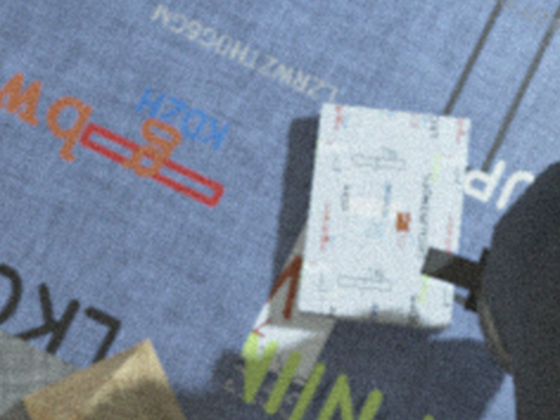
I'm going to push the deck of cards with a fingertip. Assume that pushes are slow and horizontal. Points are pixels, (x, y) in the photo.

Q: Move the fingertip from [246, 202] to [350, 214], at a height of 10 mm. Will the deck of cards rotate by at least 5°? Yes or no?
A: No

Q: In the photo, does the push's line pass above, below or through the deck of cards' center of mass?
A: Through it

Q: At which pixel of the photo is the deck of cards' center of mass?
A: [384, 217]
